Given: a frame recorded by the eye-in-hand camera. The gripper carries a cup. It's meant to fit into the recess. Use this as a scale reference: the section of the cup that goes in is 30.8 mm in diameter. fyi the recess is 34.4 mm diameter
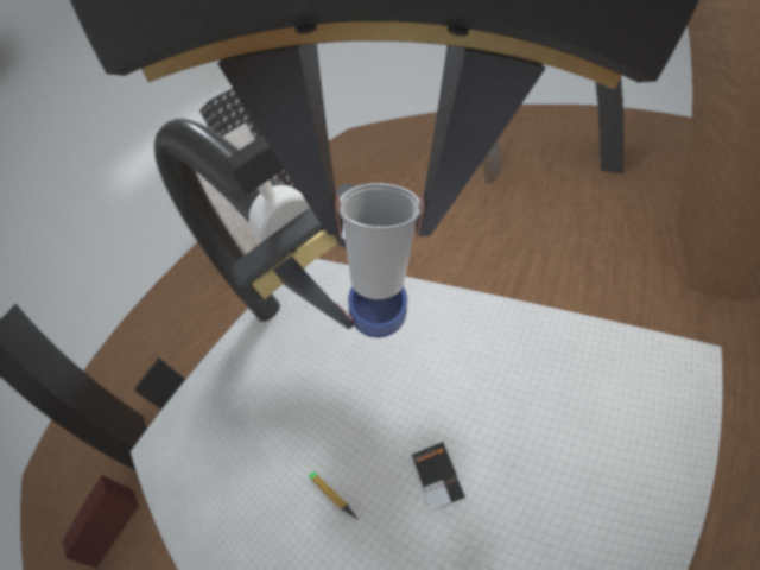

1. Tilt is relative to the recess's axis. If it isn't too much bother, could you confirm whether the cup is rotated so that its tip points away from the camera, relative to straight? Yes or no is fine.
No
